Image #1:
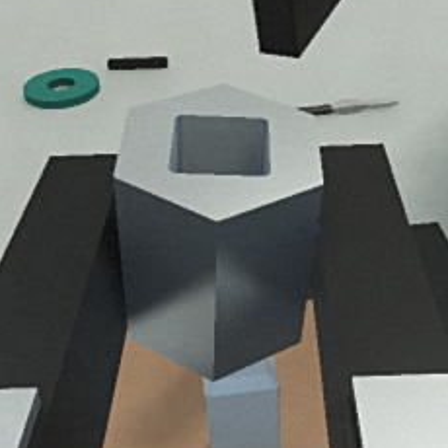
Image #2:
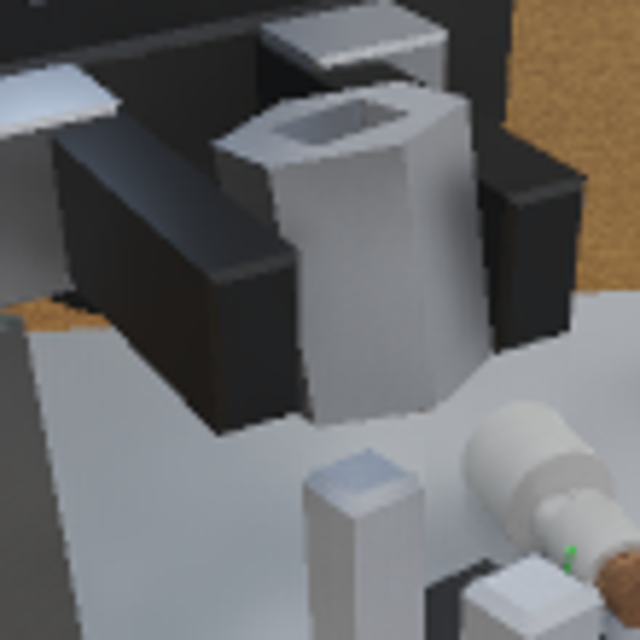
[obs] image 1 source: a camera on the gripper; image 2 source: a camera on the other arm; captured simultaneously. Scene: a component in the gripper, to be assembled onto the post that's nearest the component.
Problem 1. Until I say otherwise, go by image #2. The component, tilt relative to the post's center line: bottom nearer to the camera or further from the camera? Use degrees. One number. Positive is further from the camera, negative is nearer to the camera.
-3
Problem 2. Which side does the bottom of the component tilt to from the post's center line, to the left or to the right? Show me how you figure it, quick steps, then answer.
Bottom at (376, 375)
30 mm back along its center line: (341, 140)
If it were straight, that would be at (372, 141)
The difference has a component of 31.4 px to the left
At about 8.44 px/mm, that's 31.4 / 8.44 = 3.7 mm
Its upper end leans asin(3.7 / 30) = 7° that way, so its bottom points to the right
Final answer: Right
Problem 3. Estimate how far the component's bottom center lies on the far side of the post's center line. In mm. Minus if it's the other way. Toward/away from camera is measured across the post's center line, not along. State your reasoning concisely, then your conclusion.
Image #2: bottom at (376, 375), post at (363, 471)
Image #1: bottom at (216, 303), post at (237, 356)
Let g be the gap along the axis, d the offset away from image #2's camera, and s the offset to the right in image #2
s ≈ 2.1 mm
In image #2 it looks 12.3 mm out along the axis: 0.87 g + 0.5 d = 12.3
In image #1 it looks 8.6 mm out along the axis: 0.69 g - 0.61 d + 0.39 s = 8.6
Solving: g = 13.0 mm, d = 2.0 mm
Final answer: +2.0
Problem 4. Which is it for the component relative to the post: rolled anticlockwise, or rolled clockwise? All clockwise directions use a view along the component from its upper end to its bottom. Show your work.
Across its bottom, its midline runs from (288, 410) to (462, 342)
Matched to the post, that would run from (295, 413) to (455, 339)
So it's rolled about 7° clockwise
Final answer: Clockwise
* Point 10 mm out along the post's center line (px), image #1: (234, 314)
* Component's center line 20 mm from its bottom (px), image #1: (219, 211)
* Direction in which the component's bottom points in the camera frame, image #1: [-0.06, 0.76, 0.65]
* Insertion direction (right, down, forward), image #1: [0.03, 0.82, 0.57]
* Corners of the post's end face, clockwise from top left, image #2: (309, 469), (371, 444), (417, 473), (355, 499)
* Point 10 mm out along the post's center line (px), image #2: (361, 404)
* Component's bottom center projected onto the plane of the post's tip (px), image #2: (378, 463)
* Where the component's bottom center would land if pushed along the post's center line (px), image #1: (221, 360)
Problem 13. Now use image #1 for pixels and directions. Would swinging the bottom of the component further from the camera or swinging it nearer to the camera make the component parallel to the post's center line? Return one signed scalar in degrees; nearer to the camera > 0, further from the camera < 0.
+6
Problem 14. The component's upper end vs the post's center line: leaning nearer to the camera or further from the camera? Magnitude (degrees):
6° nearer
